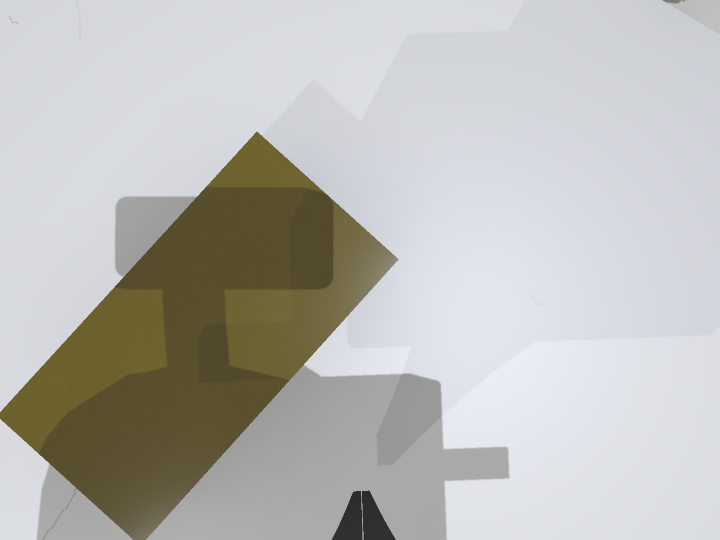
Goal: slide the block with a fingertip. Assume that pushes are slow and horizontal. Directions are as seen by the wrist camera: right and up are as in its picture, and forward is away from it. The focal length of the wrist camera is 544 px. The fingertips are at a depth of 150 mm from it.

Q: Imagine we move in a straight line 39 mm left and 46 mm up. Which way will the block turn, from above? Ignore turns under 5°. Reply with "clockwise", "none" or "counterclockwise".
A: none

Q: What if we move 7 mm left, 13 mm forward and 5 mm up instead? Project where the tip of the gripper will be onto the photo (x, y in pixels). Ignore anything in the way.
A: (337, 469)
